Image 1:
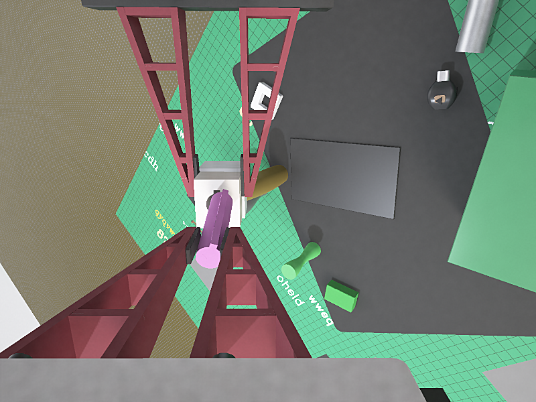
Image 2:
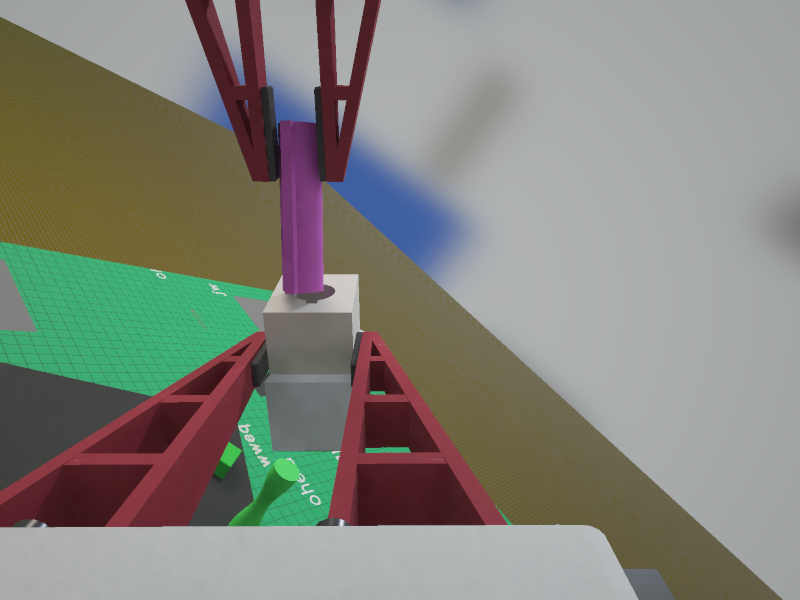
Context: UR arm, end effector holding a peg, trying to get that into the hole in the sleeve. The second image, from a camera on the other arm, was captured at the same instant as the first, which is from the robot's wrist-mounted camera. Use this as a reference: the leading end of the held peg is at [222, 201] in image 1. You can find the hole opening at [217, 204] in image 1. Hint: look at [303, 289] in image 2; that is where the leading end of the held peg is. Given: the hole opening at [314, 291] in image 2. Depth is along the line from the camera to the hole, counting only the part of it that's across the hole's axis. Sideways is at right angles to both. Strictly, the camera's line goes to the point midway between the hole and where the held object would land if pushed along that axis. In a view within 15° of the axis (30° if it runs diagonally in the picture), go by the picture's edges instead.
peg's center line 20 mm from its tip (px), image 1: [217, 222]
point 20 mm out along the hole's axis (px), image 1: [211, 216]
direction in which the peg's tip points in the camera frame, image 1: [0.00, -0.52, 0.85]
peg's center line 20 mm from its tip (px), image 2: [301, 221]
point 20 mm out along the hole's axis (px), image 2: [309, 227]
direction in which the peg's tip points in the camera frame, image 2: [-0.01, 0.98, 0.18]
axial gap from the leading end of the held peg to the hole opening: 1.6 mm
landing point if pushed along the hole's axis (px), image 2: [303, 294]
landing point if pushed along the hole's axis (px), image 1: [222, 200]

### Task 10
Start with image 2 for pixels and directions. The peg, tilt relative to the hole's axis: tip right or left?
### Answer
left

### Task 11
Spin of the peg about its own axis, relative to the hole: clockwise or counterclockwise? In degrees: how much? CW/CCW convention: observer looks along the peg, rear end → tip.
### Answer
19° clockwise

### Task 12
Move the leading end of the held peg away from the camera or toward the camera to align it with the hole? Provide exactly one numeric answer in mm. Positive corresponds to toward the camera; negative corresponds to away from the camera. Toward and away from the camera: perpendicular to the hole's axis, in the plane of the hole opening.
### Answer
-1.7

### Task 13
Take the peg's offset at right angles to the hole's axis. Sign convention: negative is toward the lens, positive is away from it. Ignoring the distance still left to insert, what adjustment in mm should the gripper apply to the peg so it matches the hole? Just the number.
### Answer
1.7

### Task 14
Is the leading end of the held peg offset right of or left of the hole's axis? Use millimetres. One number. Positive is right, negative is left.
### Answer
-3.2

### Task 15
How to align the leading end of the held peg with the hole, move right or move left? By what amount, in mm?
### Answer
3.2 mm right

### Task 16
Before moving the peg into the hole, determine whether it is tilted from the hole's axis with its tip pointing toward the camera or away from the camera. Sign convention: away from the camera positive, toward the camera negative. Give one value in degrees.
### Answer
-14

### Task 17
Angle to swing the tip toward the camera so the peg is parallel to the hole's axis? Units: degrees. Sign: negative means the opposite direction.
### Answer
-14
